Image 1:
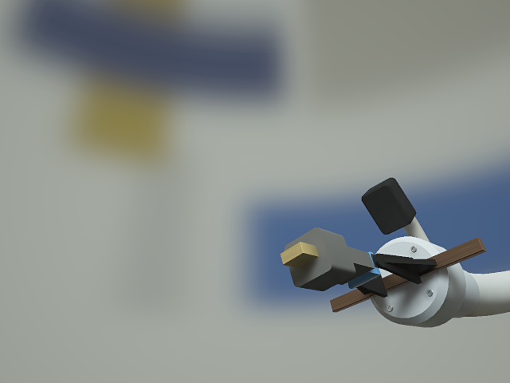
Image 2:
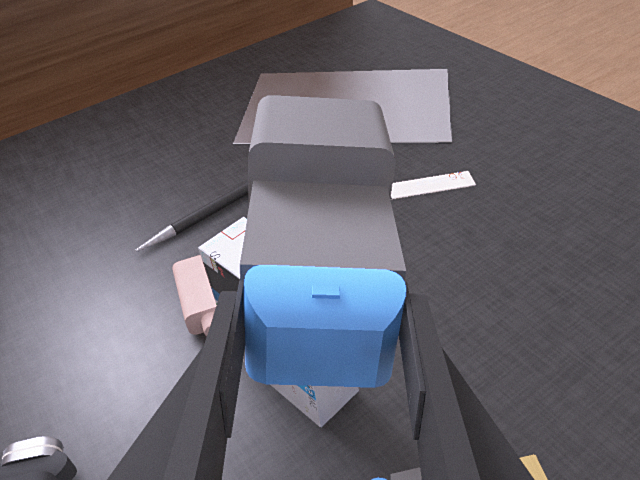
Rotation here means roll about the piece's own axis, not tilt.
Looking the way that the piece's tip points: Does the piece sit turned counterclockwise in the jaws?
No
